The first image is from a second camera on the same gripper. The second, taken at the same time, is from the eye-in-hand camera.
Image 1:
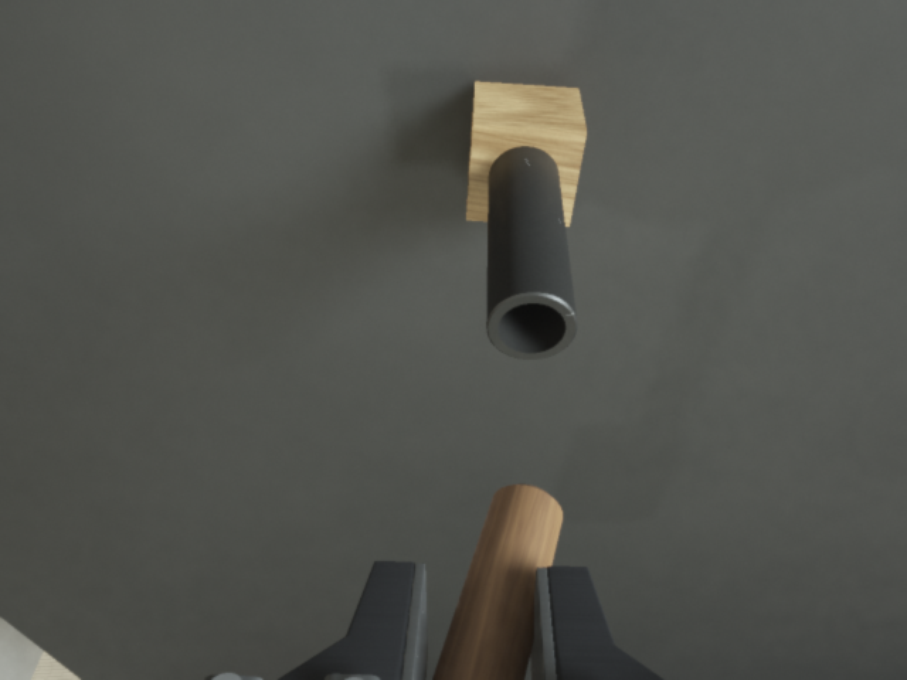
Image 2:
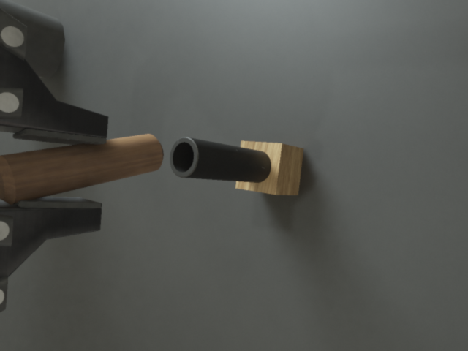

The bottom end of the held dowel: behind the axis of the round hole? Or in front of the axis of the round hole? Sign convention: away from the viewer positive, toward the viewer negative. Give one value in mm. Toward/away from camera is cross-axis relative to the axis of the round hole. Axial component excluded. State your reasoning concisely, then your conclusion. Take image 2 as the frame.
Image 2: tip at x=155, y=151, round hole at x=183, y=157
Image 1: tip at x=529, y=501, round hole at x=531, y=329
Let g be the gap along the axis, d the offset away from image 2's camera, and s the offset downward in image 2
s ≈ -0.6 mm
In image 2 it looks 9.3 mm out along the axis: 0.72 g + 0.69 d = 9.3
In image 1 it looks 29.8 mm out along the axis: 0.67 g - 0.73 d - 0.13 s = 29.8
Solving: g = 27.6 mm, d = -15.4 mm
Answer: -15.4
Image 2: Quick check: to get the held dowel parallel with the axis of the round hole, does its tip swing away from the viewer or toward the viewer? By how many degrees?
away, 2°
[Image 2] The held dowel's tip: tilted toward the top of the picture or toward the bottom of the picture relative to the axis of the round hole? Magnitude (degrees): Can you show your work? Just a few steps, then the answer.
Tip at x=155, y=151
30 mm back along its center line: x=67, y=168
If it were straight, that would be at x=68, y=140
The difference has a component of 28.3 px toward the bottom of the picture
At about 3.66 px/mm, that's 28.3 / 3.66 = 7.7 mm
Its back end leans asin(7.7 / 30) = 15° that way, so its tip points toward the top of the picture
Answer: up, 15°
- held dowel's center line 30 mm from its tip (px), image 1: x=483, y=662
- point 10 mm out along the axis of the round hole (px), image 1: x=533, y=367
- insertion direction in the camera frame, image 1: [0.04, -0.68, 0.73]
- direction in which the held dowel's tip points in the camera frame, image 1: [0.29, -0.61, 0.73]
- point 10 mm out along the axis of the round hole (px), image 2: x=164, y=154
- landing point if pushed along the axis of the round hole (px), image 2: x=210, y=159
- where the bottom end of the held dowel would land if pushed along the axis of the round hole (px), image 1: x=524, y=386
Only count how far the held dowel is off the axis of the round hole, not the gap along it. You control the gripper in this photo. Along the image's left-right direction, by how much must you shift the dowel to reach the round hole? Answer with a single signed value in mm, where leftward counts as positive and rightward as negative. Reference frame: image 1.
-1.9 mm
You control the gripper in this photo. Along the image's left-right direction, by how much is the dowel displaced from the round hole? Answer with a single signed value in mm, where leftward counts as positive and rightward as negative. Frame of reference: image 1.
+1.9 mm
